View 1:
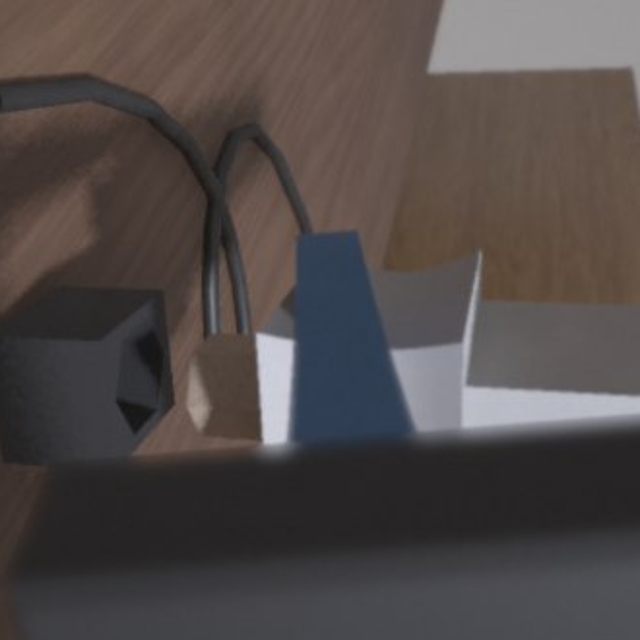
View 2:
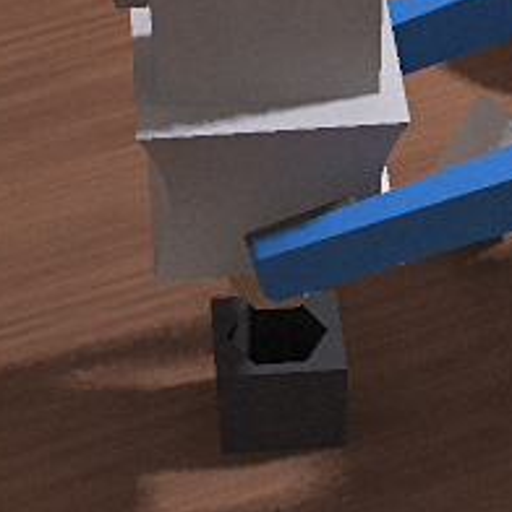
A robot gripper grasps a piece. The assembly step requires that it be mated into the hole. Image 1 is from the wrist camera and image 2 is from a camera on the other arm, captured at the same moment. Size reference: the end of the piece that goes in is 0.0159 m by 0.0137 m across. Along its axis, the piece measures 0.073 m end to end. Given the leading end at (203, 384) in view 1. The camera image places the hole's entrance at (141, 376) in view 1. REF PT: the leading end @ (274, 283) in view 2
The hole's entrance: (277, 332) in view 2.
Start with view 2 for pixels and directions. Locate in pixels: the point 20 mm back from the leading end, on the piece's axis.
(270, 182)
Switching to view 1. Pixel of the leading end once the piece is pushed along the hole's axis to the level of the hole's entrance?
(142, 380)
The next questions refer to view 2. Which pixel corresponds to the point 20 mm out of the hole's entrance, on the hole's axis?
(274, 239)
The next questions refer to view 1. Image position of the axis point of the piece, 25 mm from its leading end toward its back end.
(363, 393)
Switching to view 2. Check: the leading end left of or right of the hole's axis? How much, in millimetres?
0.2 mm left
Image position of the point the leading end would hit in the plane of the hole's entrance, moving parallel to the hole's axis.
(276, 329)
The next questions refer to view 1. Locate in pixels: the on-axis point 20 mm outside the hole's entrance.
(264, 383)
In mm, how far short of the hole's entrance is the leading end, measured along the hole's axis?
10.2 mm
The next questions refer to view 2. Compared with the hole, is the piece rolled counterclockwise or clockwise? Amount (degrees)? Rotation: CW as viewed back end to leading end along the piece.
0°
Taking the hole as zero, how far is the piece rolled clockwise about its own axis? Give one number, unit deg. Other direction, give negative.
0
